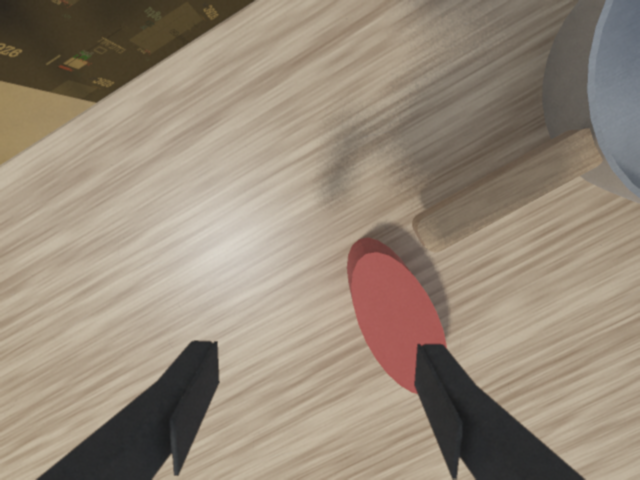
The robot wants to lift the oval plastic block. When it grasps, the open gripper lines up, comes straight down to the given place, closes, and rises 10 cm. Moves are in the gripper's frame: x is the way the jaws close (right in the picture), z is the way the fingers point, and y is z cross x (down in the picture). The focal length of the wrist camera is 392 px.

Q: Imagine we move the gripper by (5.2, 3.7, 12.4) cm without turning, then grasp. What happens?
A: It's held firmly, and lifts cleanly.

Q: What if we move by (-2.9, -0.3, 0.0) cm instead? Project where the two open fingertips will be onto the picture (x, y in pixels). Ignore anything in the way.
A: (130, 353) and (327, 355)

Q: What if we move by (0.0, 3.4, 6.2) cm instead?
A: (252, 360) and (381, 361)

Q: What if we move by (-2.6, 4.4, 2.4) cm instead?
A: (175, 427) and (331, 429)

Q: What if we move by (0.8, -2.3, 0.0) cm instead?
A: (240, 297) and (444, 300)

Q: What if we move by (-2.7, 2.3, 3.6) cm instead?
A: (180, 366) and (330, 368)

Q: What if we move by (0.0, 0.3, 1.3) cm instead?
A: (228, 349) and (406, 352)

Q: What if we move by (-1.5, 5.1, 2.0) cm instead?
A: (199, 449) and (358, 451)

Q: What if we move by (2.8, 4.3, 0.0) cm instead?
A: (304, 472) and (487, 474)
